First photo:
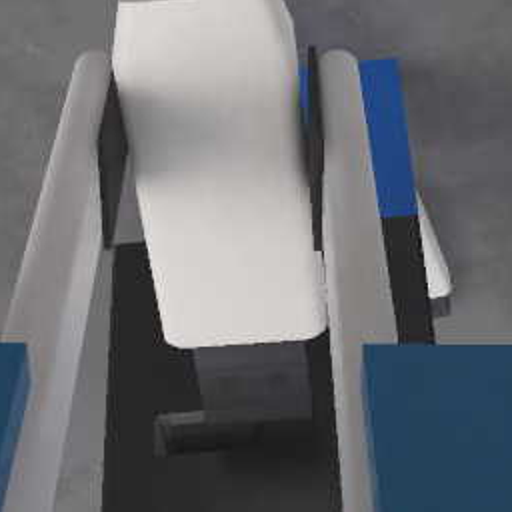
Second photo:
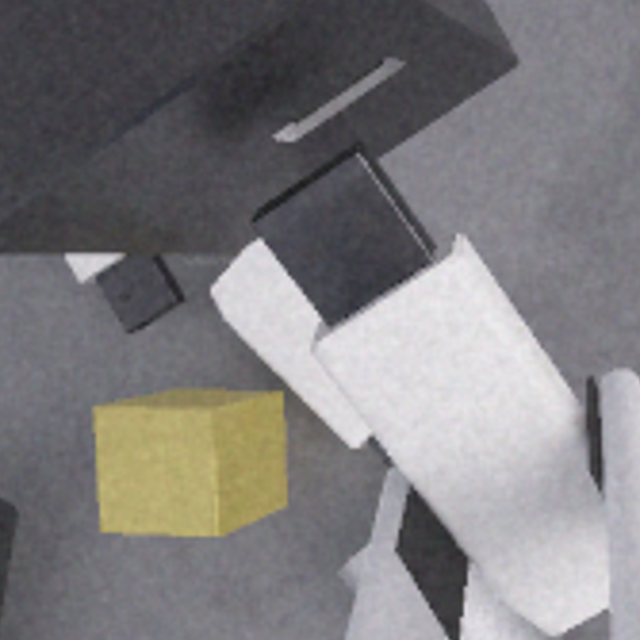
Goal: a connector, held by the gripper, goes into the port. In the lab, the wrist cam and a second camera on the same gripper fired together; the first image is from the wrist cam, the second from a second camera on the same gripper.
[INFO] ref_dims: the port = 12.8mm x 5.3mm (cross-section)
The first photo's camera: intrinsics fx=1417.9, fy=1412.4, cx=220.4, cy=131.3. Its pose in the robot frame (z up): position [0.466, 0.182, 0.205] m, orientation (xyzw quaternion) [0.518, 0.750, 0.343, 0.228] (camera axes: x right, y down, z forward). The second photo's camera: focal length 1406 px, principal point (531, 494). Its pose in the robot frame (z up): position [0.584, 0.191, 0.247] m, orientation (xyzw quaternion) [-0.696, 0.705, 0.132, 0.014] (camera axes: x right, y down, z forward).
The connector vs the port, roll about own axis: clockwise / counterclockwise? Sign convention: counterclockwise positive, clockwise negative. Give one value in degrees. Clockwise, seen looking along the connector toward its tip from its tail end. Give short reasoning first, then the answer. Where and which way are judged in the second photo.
Across its tip, its midline runs from (252, 216) to (359, 143)
Matched to the port, that would run from (252, 215) to (359, 144)
So it's rolled about 2° clockwise
=> -2

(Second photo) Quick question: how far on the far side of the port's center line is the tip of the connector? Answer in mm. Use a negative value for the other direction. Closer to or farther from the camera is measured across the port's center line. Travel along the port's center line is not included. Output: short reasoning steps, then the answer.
The second photo: tip at (305, 180), port at (338, 100)
The first photo: tip at (261, 409), port at (210, 430)
Let g be the gap along the axis, d the offset away from the second photo's camera, and s the offset to the right in the second photo
s ≈ -6.1 mm
In the second photo it looks 4.4 mm out along the axis: 0.97 g + 0.26 d + 0.01 s = 4.4
In the first photo it looks 0.5 mm out along the axis: 0.51 g + 0.75 d + 0.42 s = 0.5
Solving: g = 4.3 mm, d = 1.2 mm
=> 1.2

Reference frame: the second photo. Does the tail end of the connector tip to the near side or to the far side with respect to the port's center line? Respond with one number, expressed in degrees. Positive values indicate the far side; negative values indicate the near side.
20

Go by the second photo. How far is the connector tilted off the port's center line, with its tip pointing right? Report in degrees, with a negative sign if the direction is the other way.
-5
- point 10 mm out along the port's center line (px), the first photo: (196, 385)
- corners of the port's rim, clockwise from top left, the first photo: (155, 415), (265, 405), (267, 446), (154, 456)
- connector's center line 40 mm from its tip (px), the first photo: (210, 86)
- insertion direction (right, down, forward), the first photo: [0.14, 0.65, 0.74]
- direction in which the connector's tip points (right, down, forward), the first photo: [0.14, 0.88, 0.46]
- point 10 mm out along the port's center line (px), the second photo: (396, 199)
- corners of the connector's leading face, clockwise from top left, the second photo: (256, 209), (362, 137), (357, 149), (248, 223)
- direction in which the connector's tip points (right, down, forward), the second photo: [-0.54, -0.75, -0.38]
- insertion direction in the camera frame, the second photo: [-0.51, -0.86, -0.04]
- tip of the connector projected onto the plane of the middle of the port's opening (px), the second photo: (281, 139)
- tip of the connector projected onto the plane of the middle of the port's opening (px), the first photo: (265, 428)
